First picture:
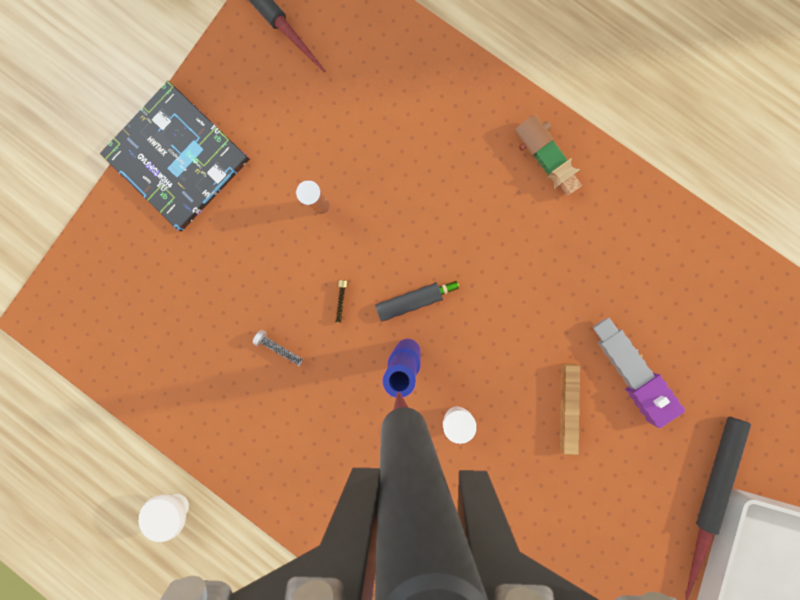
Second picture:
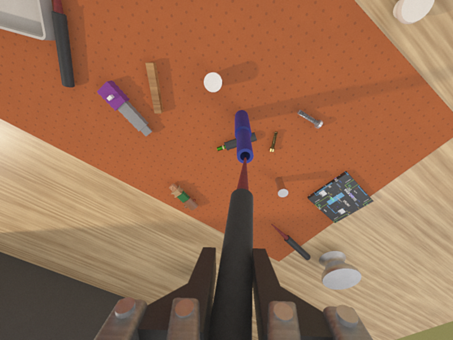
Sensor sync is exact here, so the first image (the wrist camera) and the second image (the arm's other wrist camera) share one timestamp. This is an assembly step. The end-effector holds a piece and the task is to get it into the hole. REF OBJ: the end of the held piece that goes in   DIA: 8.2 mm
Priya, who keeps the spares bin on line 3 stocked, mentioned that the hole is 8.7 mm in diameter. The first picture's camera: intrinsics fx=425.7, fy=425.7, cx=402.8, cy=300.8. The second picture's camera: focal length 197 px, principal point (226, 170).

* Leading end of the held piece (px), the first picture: (398, 394)
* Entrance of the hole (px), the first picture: (399, 381)
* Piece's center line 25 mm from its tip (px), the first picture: (401, 409)
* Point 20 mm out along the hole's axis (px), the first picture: (396, 390)
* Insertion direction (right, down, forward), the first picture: [0.04, 0.01, 1.00]
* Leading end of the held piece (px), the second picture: (245, 158)
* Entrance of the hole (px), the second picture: (245, 156)
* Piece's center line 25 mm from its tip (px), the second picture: (243, 175)
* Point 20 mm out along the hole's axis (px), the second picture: (246, 168)
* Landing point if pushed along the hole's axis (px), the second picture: (244, 152)
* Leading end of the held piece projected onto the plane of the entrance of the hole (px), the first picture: (400, 389)
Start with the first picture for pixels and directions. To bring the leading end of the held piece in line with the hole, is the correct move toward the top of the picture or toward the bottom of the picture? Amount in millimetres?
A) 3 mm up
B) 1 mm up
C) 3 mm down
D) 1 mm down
A
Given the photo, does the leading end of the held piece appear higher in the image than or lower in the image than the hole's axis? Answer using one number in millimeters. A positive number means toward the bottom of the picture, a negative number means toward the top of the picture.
3
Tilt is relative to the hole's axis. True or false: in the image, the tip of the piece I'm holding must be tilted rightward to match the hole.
True
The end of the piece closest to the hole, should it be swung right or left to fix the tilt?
It should be swung right.
